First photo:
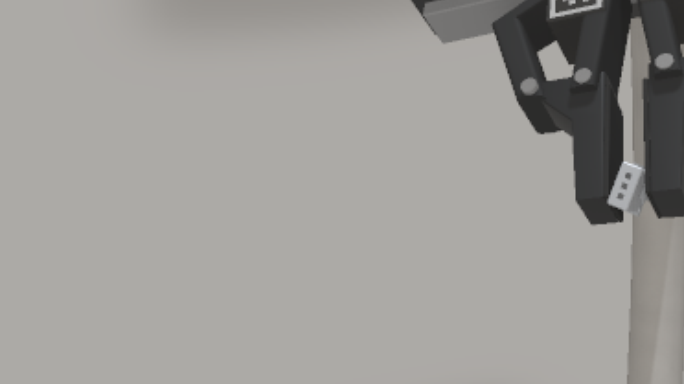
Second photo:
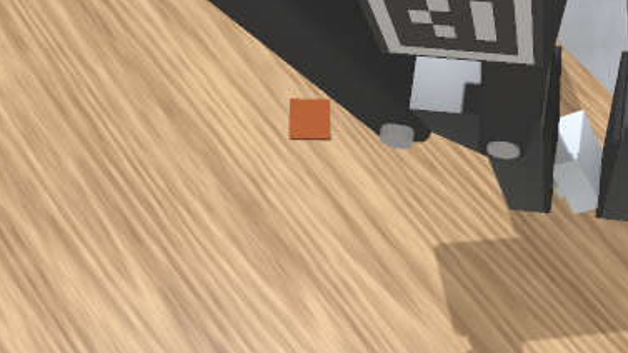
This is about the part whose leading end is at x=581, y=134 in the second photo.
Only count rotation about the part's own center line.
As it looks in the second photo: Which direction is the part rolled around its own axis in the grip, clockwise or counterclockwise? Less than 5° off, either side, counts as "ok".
Counterclockwise
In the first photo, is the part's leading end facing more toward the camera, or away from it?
Toward
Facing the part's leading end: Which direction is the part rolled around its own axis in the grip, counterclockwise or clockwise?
Clockwise
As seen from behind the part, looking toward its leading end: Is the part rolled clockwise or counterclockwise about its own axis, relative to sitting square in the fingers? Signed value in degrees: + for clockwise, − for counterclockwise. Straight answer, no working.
-28
